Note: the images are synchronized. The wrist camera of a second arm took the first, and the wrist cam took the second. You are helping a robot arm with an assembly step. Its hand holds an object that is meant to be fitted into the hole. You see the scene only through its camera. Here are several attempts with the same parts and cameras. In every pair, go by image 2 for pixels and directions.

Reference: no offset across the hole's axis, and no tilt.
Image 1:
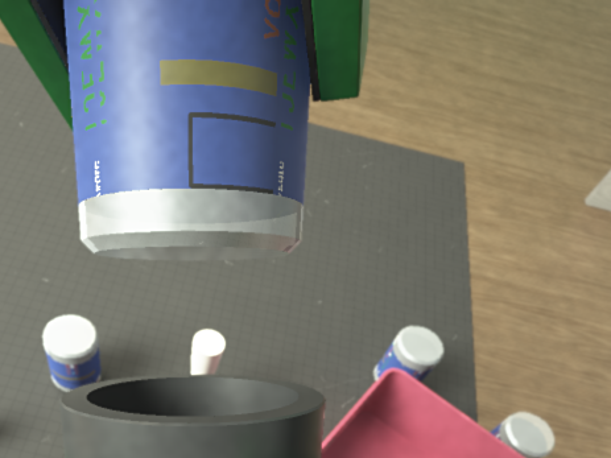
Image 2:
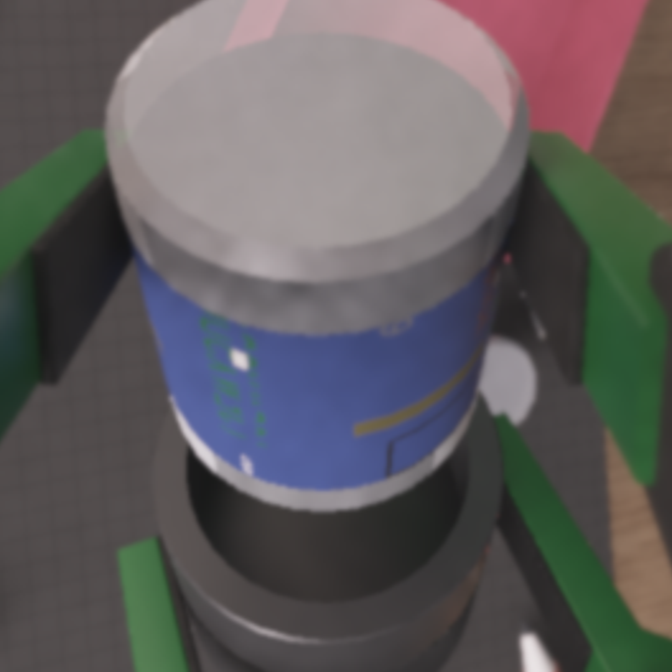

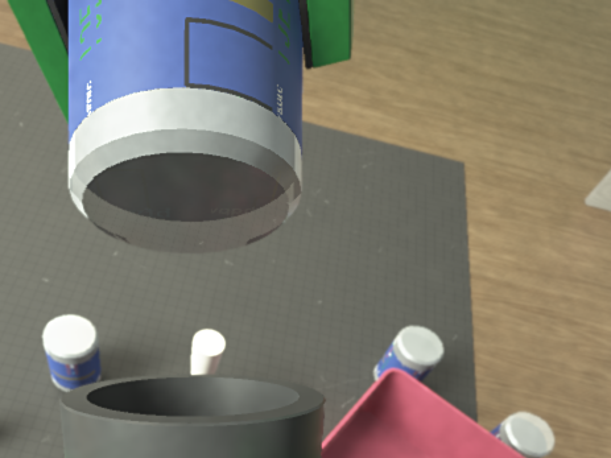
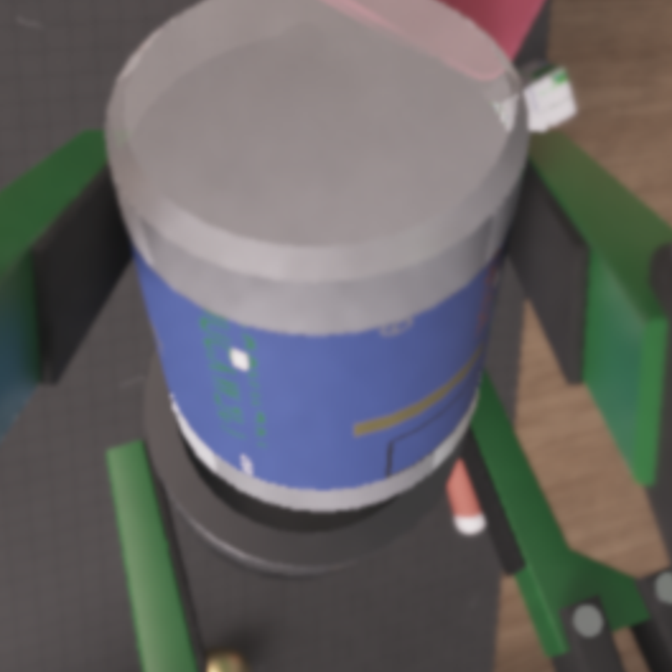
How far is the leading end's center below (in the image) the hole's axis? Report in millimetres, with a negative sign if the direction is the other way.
3.3
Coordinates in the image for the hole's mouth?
[308, 392]
